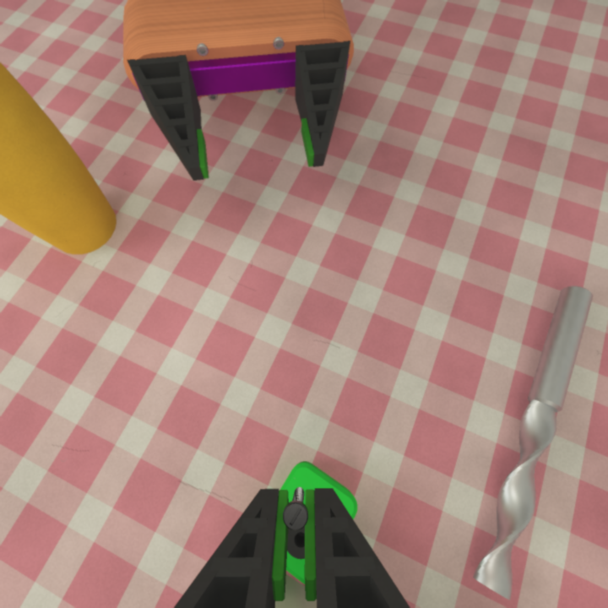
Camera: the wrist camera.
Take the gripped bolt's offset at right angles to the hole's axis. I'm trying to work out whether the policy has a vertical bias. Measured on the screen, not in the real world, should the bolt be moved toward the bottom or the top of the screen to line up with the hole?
Bottom

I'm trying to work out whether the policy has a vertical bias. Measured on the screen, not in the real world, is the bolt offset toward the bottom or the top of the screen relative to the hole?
Top

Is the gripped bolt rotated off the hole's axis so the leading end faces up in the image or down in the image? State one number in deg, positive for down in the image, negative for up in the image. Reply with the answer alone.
-5

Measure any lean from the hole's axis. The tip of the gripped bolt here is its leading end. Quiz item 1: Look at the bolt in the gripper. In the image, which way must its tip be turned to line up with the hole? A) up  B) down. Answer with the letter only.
B
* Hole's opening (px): (300, 539)
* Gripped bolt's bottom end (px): (299, 492)
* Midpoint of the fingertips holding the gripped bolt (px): (297, 499)
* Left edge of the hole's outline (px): (294, 539)
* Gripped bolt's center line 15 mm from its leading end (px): (297, 505)
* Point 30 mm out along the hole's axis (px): (296, 568)
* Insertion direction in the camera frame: [0.03, 0.36, 0.93]
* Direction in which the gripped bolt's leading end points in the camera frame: [0.02, 0.28, 0.96]

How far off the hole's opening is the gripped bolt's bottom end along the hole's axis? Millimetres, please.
Hard to tell when looking along the axis: roughly 6 to 21 mm. A side view would help.
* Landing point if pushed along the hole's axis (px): (301, 486)
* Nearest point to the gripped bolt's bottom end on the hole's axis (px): (298, 555)
